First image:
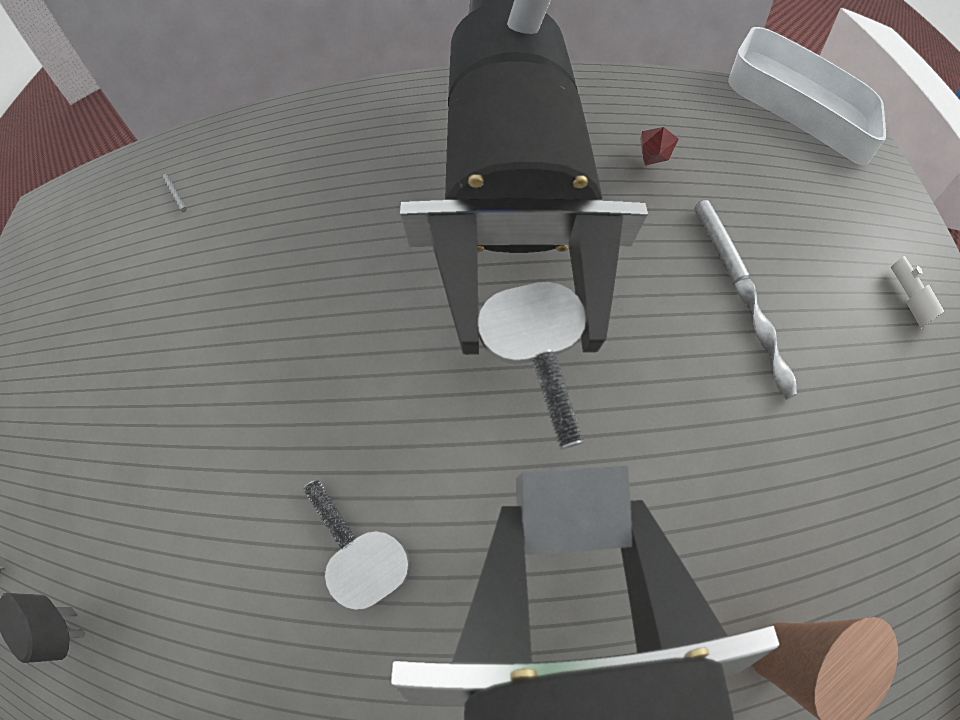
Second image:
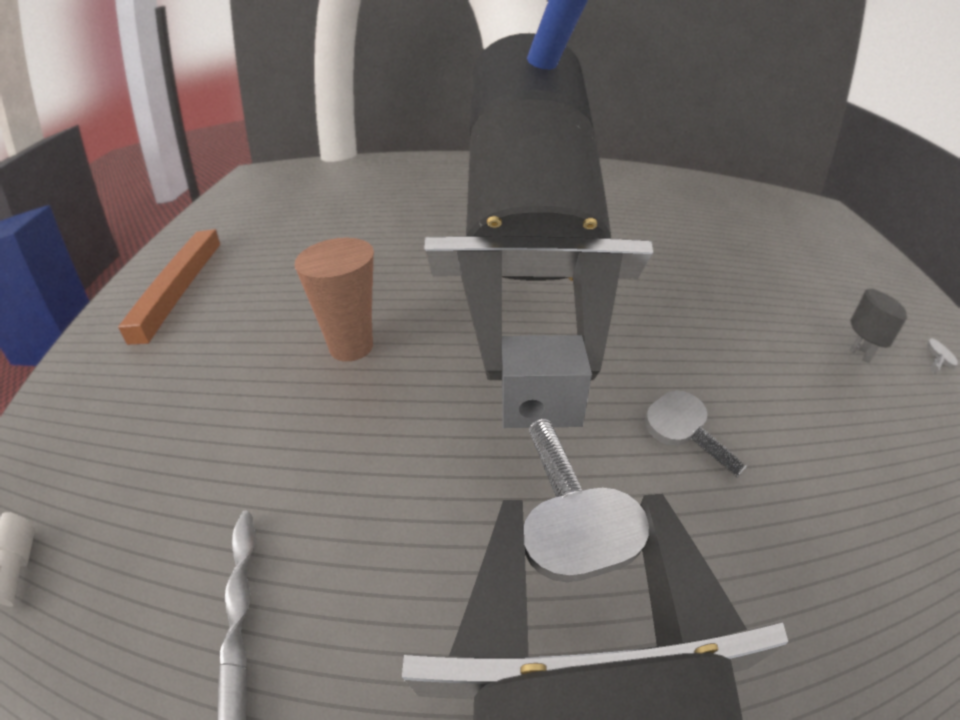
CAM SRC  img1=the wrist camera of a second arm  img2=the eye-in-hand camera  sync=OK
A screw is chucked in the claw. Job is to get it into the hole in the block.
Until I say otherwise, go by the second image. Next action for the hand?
Swing the screw's back end 14° to the left, pivoting on its tip. Move the screw 2 mm to the left and 1 mm toward the viewer. Then push it straight in.
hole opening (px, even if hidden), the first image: (581, 472)
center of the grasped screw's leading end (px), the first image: (572, 445)
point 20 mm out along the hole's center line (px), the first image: (577, 406)
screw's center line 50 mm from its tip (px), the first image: (523, 298)
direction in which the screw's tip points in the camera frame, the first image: [0.26, 0.91, -0.32]
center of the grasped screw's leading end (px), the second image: (540, 427)
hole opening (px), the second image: (531, 409)
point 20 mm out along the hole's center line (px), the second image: (535, 454)
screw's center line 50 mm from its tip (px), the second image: (597, 560)
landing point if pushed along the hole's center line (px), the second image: (538, 409)
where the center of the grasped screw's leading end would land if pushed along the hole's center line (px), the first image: (573, 473)
